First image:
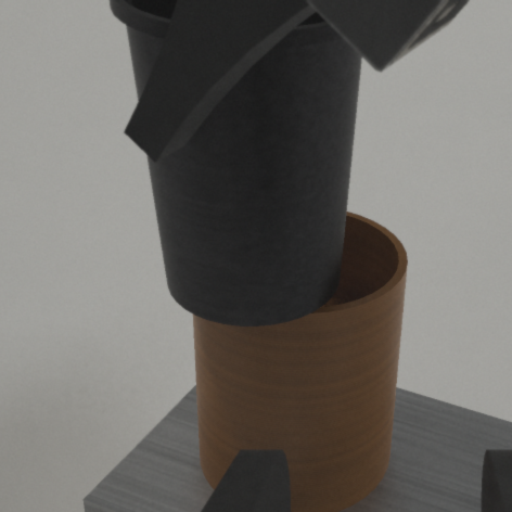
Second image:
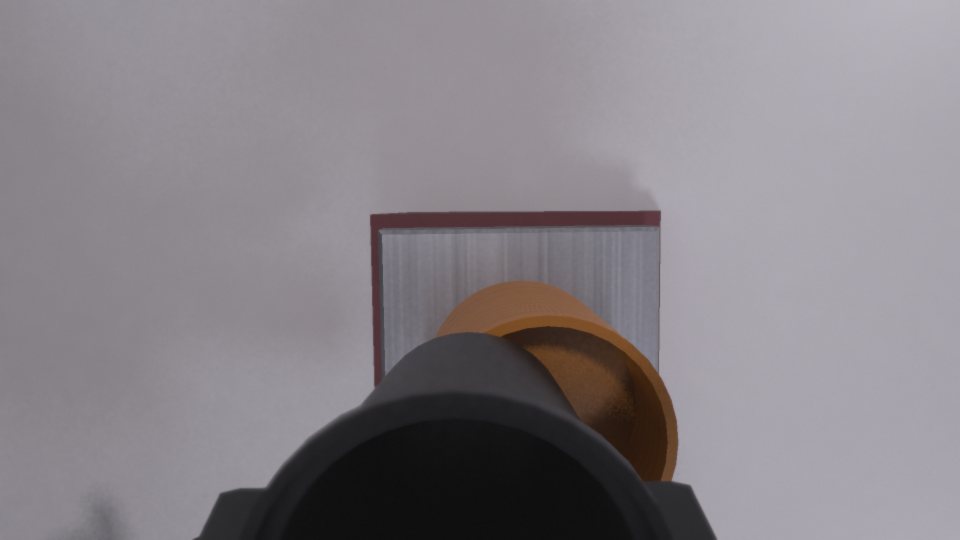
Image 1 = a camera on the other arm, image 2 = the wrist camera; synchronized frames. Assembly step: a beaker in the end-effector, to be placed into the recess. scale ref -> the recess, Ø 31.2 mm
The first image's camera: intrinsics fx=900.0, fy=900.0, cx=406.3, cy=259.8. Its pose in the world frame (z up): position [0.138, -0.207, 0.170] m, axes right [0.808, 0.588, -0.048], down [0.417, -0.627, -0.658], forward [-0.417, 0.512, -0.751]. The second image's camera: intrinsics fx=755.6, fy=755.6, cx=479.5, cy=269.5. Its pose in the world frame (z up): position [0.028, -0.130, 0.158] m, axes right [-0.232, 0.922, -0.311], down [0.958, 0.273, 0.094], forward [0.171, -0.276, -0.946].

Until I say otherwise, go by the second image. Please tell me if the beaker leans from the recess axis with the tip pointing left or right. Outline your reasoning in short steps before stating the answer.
Tip at [469, 429]
30 mm back along its center line: [461, 535]
If it were straight, that would be at [476, 533]
The difference has a component of 14.4 px left
At about 11.36 px/mm, that's 14.4 / 11.36 = 1.3 mm
Its back end leans asin(1.3 / 30) = 2° that way, so its tip points right
Answer: right

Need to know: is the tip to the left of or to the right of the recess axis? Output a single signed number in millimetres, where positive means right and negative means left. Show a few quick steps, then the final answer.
Tip at [469, 429], recess at [548, 445]
Gap along the axis ≈ 0.7 mm
Pushed straight in, it lands at [469, 428]
Its miss has a component of 72.6 px left
Scale that way ≈ 7.76 px/mm
Offset = 72.6 / 7.76 = 9.4 mm
Answer: -9.4

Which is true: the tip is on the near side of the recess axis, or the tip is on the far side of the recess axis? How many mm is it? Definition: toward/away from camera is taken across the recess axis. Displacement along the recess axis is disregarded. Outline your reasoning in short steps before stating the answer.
The second image: tip at [469, 429], recess at [548, 445]
The first image: tip at [254, 275], recess at [300, 253]
Let g be the gap along the axis, d the offset away from the second image's camera, and s the offset to the right in the second image
s ≈ -9.4 mm
In the second image it looks -5.2 mm out along the axis: 0.34 g + 0.93 d + 0.13 s = -5.2
In the first image it looks -3.4 mm out along the axis: 0.87 g - 0.12 d + 0.48 s = -3.4
Solving: g = 0.7 mm, d = -4.5 mm
Answer: 4.5 mm to the near side
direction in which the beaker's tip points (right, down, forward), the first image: [-0.07, 0.84, 0.54]
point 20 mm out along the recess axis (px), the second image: [571, 508]
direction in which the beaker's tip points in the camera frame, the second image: [0.01, -0.10, 0.99]
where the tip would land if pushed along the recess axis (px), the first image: [254, 279]

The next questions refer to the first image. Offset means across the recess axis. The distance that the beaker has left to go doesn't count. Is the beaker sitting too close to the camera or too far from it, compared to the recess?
Too close

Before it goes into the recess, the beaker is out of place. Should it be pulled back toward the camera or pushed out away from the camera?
Pushed out
